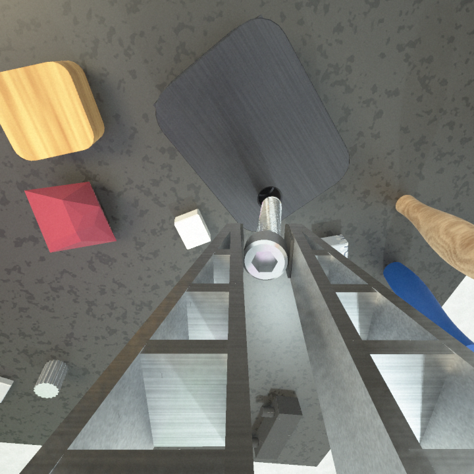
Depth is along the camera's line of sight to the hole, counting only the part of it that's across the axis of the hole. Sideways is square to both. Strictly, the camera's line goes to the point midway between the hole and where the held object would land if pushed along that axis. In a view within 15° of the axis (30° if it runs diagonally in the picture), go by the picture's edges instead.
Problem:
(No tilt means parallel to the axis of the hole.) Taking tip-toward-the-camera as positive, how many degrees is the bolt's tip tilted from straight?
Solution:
-11 degrees
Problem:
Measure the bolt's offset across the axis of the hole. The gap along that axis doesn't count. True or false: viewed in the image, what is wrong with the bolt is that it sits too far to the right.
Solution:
False
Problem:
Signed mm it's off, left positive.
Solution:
0.8 mm
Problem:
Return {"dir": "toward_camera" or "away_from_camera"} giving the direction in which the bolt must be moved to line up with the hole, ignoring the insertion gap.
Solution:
{"dir": "toward_camera"}
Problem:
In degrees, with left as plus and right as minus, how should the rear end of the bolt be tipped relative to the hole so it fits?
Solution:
-10°
